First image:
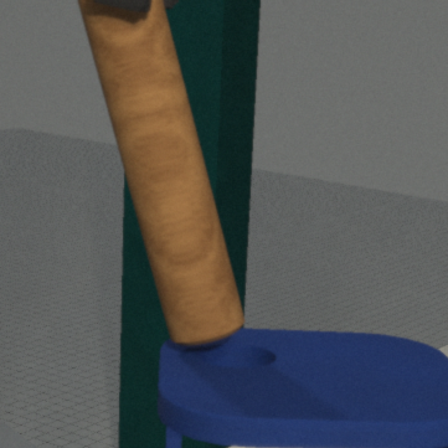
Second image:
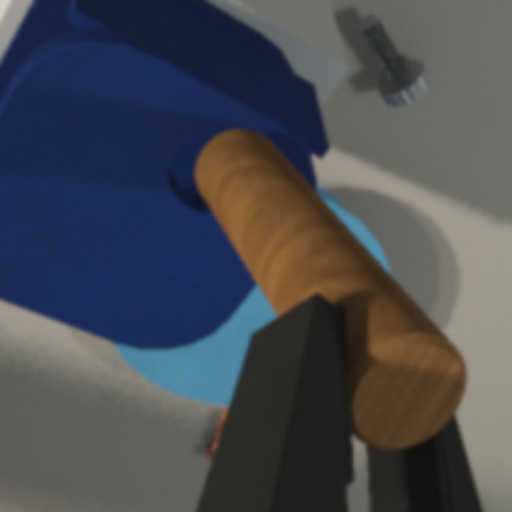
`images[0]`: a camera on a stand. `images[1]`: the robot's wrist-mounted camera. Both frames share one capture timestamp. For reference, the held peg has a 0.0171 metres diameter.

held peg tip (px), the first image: (209, 334)
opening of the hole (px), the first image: (236, 355)
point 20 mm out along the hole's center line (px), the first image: (240, 268)
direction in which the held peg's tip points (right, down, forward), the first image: [0.23, 0.93, 0.28]
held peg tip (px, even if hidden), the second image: (237, 169)
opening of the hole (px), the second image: (214, 177)
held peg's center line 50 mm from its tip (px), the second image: (317, 276)
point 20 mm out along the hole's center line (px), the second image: (218, 236)
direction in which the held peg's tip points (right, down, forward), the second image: [-0.38, -0.44, 0.81]
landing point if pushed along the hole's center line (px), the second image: (236, 157)
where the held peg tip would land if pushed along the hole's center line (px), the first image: (208, 352)
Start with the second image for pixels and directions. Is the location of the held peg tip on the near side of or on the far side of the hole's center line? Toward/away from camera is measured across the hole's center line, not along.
near side
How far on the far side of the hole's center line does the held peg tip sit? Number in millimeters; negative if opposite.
-4
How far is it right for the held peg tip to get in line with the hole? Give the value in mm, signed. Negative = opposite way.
-5
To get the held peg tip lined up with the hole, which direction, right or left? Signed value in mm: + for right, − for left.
-5
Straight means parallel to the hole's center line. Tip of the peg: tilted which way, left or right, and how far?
12° to the left
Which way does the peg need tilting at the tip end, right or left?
Right
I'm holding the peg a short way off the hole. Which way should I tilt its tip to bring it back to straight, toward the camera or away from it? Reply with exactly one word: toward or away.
toward
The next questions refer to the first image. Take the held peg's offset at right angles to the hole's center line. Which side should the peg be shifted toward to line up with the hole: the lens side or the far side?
the lens side
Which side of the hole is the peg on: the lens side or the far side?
the far side
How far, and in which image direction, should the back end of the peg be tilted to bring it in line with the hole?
17° to the right
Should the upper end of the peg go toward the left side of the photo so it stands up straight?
No
